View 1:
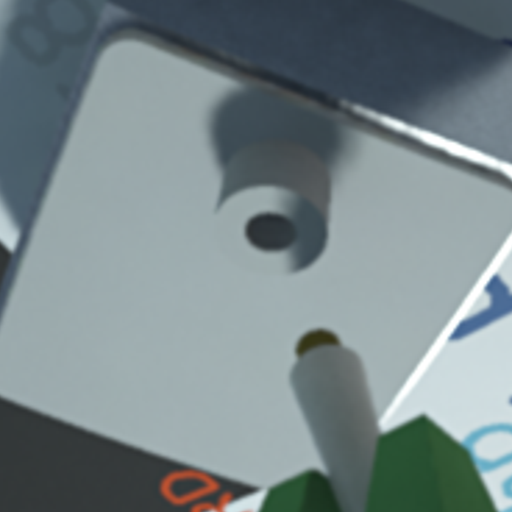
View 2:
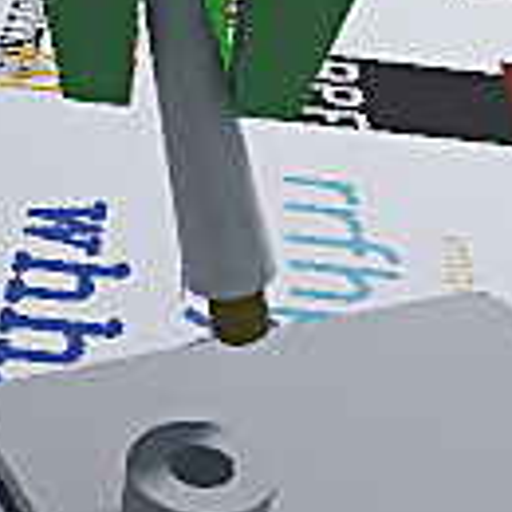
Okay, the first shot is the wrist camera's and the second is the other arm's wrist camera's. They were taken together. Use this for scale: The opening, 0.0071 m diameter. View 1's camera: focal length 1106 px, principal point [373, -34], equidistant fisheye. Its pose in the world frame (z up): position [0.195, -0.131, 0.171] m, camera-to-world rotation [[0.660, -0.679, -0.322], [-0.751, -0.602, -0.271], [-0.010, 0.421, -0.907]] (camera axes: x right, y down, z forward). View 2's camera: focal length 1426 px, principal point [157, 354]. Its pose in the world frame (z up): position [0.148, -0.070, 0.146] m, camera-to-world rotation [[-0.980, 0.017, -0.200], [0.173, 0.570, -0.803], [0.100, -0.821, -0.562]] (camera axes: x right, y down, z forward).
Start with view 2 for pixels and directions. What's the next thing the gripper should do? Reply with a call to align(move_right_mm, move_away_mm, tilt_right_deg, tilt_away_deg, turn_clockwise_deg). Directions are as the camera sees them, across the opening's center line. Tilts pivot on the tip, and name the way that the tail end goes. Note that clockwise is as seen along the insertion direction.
align(-2.1, -15.8, 17, 3, 0)
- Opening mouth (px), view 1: [270, 232]
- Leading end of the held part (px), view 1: [318, 347]
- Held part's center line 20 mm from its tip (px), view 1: [346, 432]
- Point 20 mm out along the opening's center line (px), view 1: [256, 333]
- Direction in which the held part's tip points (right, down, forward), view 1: [-0.21, -0.22, 0.95]
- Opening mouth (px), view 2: [201, 466]
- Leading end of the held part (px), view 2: [242, 329]
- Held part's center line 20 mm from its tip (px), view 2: [210, 171]
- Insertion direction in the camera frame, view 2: [-0.10, 0.82, 0.56]
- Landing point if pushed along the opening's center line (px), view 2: [234, 383]
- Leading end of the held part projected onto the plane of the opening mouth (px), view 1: [320, 311]
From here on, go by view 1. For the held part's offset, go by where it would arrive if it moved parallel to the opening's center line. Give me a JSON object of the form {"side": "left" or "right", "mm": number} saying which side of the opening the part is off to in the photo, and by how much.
{"side": "right", "mm": 8.0}
